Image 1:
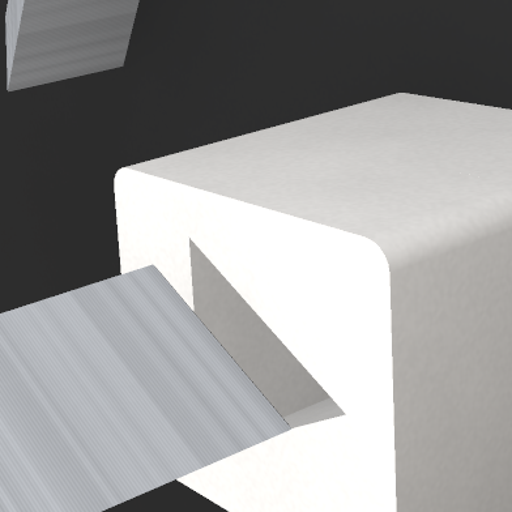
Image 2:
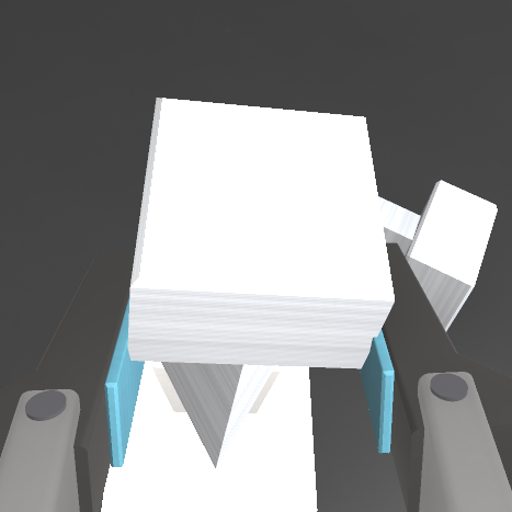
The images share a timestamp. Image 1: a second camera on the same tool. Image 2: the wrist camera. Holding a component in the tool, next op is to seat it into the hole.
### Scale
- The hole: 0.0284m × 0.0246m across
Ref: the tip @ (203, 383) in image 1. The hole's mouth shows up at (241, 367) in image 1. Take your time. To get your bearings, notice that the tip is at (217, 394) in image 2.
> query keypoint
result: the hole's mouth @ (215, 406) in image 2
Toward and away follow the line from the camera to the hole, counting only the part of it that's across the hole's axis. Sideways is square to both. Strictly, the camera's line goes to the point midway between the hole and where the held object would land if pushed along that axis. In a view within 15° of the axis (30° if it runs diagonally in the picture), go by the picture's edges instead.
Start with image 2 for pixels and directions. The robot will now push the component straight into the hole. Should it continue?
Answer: Yes. It's lined up and straight, so push it straight in.
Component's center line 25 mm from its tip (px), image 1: (20, 454)
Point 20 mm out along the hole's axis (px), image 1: (103, 420)
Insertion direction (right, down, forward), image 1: [0.85, -0.21, 0.48]
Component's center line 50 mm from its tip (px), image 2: (249, 256)
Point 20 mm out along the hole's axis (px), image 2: (226, 362)
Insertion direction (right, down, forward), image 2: [-0.18, 0.72, 0.67]
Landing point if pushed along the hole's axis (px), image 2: (215, 406)
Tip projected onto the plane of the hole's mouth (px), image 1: (241, 368)
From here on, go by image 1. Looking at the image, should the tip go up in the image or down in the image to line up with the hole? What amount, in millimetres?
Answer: Up, 0.1 mm
